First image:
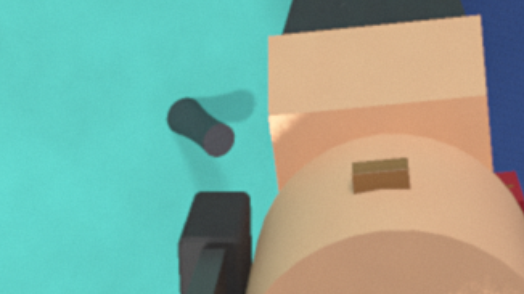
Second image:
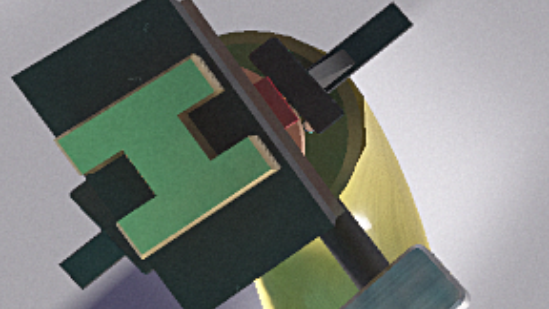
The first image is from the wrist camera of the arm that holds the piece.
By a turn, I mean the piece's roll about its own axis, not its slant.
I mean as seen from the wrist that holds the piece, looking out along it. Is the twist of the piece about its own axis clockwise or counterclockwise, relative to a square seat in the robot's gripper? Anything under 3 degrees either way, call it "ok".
counterclockwise

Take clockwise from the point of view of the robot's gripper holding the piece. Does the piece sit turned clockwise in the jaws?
no

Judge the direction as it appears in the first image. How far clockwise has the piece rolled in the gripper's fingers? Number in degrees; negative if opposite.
-6
